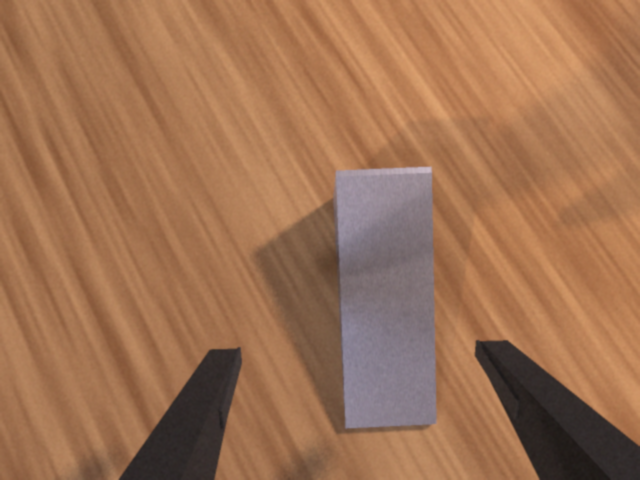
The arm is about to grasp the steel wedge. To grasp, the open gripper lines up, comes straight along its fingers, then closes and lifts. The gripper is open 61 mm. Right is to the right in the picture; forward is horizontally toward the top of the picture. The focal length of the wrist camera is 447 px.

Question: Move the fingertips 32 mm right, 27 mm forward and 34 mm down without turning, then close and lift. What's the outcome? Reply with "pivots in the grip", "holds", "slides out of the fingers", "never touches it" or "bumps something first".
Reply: bumps something first
